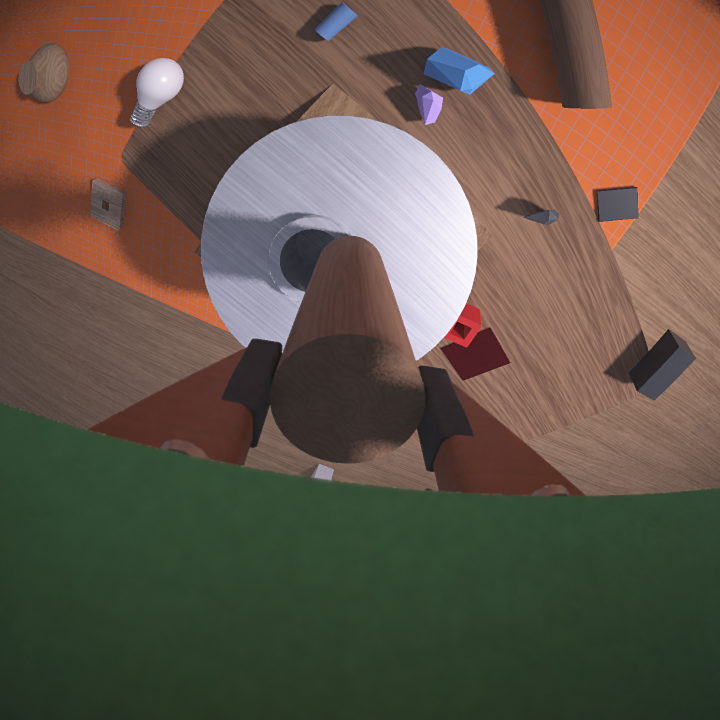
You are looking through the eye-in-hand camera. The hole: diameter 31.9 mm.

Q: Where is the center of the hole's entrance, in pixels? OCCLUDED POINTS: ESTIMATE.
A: (312,261)

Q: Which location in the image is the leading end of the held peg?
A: (350,267)

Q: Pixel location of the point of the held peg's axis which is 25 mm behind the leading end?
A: (349,281)

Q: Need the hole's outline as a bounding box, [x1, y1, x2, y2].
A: [279, 229, 345, 292]

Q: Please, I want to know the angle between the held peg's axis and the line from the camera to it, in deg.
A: 14

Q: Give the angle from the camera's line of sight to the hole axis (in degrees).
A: 14

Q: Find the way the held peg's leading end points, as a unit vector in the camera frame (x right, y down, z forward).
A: [-0.02, -0.46, 0.89]

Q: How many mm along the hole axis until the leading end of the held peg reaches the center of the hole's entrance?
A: Can't tell exactly from nearly end-on: about 0 to 15 mm. A side view would help.

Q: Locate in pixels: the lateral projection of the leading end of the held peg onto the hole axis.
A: (311,263)

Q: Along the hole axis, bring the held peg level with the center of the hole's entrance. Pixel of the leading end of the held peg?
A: (350,266)

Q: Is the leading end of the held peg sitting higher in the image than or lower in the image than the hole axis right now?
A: Lower

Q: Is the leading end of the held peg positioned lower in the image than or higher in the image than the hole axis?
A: Lower

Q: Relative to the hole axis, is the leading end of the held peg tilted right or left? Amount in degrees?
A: 0 degrees

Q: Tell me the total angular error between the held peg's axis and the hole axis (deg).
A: 0
